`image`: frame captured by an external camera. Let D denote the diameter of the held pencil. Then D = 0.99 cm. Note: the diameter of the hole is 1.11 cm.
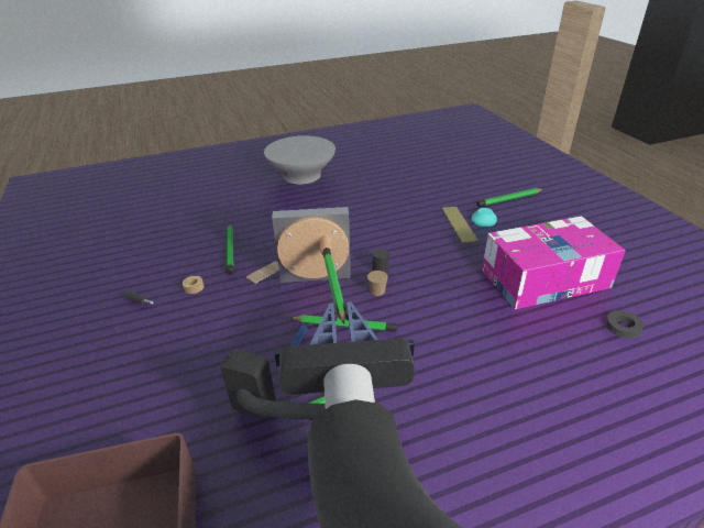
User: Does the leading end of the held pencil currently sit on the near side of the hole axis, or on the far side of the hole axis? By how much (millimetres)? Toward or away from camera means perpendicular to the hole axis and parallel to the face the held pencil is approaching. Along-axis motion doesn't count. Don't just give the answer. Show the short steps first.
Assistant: Leading end at (326, 251), hole at (326, 251)
Gap along the axis ≈ 6.9 mm
Pushed straight in, it lands at (326, 248)
Its miss has a component of 3.1 px to the near side
Scale that way ≈ 0.68 px/mm
Offset = 3.1 / 0.68 = 4.6 mm
So: near side, 4.6 mm
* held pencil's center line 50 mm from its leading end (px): (332, 276)
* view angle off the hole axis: 35°
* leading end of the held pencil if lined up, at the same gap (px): (326, 254)
